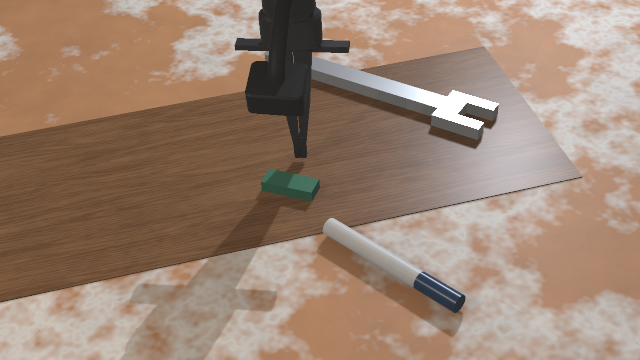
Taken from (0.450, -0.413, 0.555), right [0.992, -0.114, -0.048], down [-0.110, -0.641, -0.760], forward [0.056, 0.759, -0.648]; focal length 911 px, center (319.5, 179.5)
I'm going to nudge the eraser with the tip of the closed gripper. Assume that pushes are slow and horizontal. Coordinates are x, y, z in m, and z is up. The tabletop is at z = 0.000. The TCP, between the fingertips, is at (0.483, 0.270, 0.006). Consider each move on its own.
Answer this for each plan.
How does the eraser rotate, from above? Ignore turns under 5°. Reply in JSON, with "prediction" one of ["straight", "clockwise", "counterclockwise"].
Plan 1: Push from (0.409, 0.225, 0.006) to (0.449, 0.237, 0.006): {"prediction": "clockwise"}
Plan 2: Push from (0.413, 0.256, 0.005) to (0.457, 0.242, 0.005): {"prediction": "clockwise"}
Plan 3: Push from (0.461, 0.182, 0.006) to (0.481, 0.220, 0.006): {"prediction": "counterclockwise"}
